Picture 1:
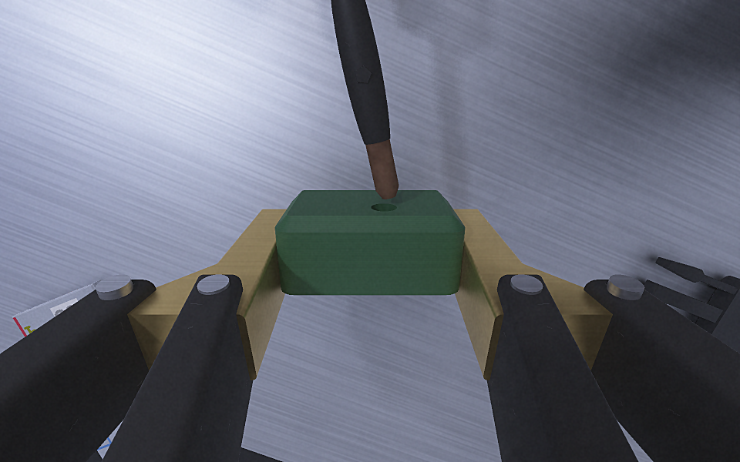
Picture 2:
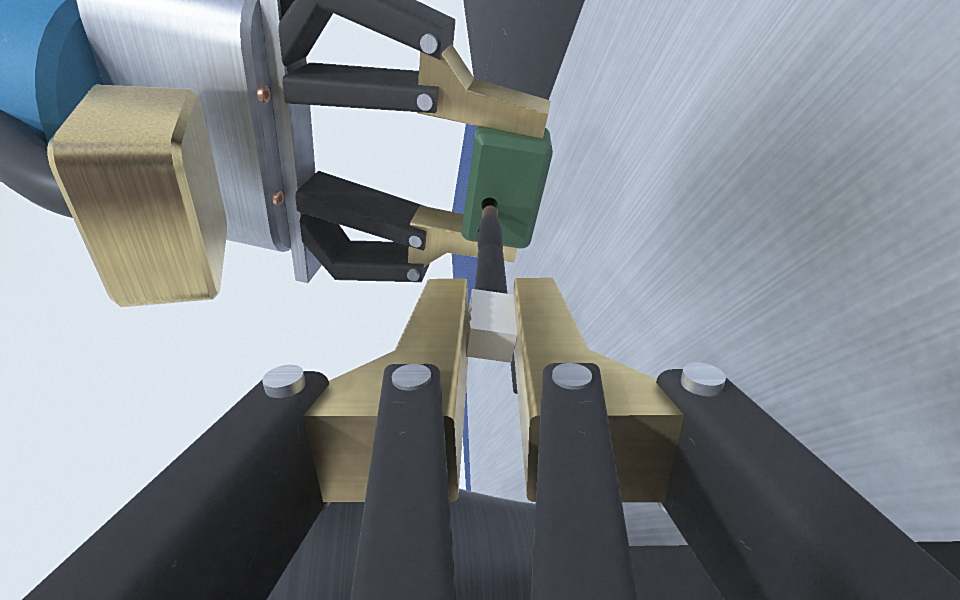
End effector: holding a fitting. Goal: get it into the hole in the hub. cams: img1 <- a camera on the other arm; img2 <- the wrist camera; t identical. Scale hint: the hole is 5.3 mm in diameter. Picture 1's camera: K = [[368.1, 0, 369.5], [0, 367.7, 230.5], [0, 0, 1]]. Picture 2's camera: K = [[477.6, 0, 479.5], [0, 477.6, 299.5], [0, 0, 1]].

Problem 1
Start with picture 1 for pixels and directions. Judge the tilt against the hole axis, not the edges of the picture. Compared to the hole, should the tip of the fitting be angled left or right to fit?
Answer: Left.

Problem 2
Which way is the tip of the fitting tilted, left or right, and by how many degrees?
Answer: Right, 13 degrees

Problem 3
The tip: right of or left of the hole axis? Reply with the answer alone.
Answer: Right

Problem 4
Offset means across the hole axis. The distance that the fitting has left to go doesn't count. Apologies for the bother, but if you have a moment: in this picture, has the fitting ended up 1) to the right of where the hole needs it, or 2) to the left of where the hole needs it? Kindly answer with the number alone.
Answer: 1

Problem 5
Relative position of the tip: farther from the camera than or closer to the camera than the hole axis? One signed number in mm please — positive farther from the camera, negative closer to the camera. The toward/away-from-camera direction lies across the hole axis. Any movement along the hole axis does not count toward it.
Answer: 0.5

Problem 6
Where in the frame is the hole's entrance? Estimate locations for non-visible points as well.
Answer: [383, 207]

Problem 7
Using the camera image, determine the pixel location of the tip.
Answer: [389, 196]

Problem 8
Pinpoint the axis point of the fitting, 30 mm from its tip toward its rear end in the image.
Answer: [354, 34]

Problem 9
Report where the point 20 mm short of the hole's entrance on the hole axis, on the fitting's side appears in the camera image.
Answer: [385, 103]

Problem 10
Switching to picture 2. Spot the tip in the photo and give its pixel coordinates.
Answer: [490, 211]

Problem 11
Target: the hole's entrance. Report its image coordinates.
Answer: [489, 205]

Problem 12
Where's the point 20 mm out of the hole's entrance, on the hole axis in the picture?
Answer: [486, 239]

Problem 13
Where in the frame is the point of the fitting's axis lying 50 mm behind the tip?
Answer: [490, 276]

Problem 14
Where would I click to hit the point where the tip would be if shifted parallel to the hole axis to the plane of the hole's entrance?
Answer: [490, 208]

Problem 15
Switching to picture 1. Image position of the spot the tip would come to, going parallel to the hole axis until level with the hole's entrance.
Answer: [388, 206]

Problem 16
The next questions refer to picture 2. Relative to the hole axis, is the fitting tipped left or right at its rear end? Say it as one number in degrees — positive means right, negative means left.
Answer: 1

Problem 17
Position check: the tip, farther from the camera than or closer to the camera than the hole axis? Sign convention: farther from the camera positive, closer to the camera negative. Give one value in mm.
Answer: 1.1

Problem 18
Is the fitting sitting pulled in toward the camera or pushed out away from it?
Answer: Pushed out away from the camera, 1.1 mm.
